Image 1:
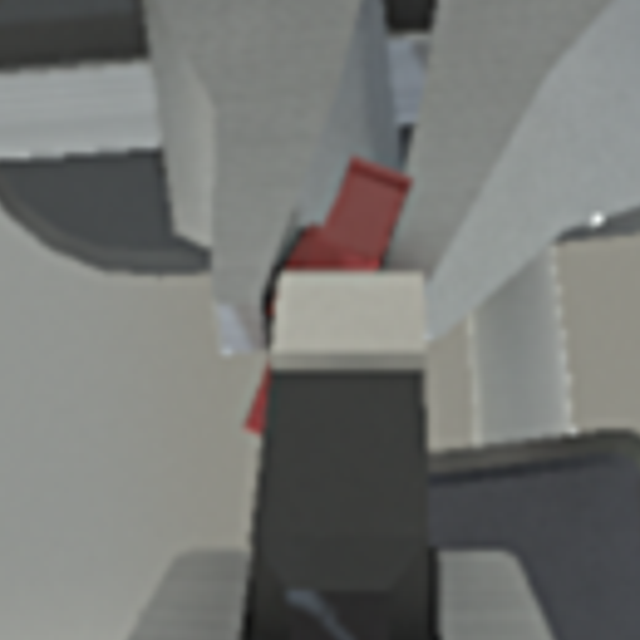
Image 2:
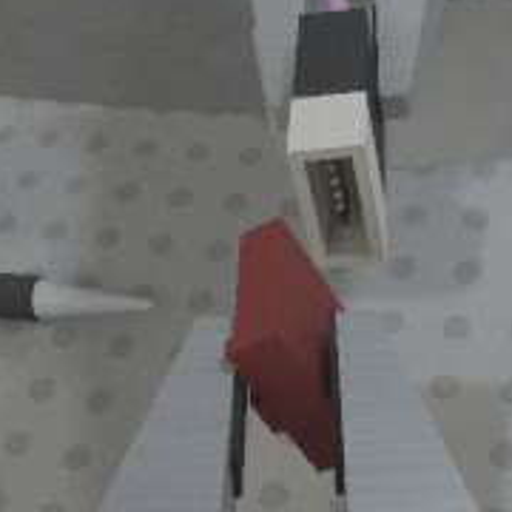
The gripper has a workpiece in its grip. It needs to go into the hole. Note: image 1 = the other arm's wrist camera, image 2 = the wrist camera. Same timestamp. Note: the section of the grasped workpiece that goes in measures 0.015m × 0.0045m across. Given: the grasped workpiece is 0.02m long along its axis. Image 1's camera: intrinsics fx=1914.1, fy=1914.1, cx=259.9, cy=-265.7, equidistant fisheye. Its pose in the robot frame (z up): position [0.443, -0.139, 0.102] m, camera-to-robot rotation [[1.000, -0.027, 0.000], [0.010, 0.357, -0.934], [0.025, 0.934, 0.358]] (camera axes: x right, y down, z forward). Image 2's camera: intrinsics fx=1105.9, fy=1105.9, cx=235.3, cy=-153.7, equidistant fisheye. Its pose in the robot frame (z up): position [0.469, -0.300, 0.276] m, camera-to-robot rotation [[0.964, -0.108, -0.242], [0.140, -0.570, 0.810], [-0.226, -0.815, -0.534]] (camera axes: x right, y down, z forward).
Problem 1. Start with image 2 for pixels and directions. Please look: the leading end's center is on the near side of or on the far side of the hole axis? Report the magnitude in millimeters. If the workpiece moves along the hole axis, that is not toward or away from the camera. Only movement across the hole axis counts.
Near side, 3 mm
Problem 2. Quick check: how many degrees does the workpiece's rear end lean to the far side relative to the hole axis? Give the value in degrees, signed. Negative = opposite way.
-13
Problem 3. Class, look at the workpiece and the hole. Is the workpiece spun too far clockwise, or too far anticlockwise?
anticlockwise
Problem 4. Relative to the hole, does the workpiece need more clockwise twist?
Yes.
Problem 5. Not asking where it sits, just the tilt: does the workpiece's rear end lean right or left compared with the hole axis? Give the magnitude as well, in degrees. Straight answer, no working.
Right, 3 deg
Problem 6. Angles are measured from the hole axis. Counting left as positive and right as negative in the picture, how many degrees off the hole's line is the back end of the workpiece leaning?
-3°
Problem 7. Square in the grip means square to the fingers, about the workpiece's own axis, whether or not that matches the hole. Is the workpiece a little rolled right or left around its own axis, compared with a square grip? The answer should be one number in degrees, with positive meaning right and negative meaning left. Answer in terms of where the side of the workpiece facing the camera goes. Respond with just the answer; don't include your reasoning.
-27
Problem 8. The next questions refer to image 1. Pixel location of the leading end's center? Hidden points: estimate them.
(309, 347)
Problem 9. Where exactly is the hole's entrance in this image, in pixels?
(353, 407)
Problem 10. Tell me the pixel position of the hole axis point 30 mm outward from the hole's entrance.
(361, 185)
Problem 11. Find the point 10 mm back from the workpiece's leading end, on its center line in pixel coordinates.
(329, 301)
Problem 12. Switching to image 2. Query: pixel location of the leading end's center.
(298, 277)
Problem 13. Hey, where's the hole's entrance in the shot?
(338, 210)
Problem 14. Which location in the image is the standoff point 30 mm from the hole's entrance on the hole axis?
(327, 437)
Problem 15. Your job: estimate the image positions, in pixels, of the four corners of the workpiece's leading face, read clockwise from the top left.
(240, 232), (280, 213), (352, 318), (313, 335)
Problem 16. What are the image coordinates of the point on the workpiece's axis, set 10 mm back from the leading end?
(298, 338)
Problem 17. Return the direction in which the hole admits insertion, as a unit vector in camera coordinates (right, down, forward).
[0.10, -0.44, 0.89]
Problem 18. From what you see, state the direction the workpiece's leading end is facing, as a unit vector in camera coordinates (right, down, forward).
[0.04, -0.23, 0.97]
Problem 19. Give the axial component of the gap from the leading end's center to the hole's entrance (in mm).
13 mm
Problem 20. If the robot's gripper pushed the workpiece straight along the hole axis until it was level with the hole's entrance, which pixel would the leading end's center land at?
(304, 191)
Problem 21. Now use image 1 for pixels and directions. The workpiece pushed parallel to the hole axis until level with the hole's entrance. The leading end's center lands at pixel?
(300, 453)
